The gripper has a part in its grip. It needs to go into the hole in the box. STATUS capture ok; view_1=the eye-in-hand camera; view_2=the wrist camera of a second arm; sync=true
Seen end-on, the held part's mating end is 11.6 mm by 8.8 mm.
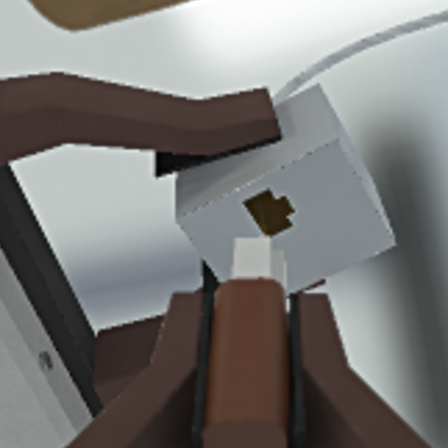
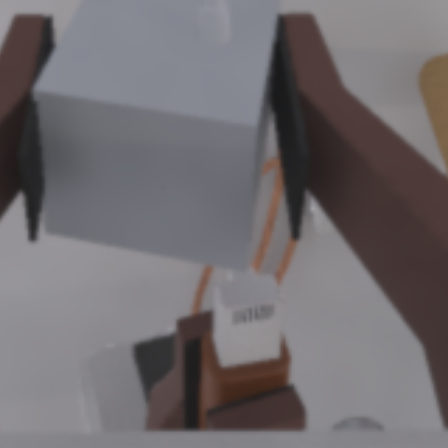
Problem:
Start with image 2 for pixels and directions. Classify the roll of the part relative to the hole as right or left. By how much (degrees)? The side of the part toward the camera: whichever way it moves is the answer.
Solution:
right, 23°
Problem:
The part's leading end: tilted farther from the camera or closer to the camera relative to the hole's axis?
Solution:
farther
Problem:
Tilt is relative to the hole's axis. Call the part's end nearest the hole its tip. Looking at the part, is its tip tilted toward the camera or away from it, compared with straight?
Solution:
away
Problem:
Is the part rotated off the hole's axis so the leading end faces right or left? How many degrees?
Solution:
left, 1°
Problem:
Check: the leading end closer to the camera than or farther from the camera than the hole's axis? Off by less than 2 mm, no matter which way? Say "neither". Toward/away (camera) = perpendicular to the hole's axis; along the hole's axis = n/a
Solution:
neither
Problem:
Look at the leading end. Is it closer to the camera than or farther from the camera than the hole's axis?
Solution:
closer
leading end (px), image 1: (255, 261)
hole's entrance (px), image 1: (268, 214)
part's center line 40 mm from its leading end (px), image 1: (247, 421)
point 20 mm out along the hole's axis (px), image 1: (276, 266)
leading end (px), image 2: (248, 290)
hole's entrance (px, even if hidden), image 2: (207, 172)
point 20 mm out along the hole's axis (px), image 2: (204, 250)
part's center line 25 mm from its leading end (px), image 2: (244, 384)
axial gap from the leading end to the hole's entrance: 0.0281 m
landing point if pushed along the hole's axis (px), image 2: (257, 183)
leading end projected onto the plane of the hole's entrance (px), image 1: (247, 186)
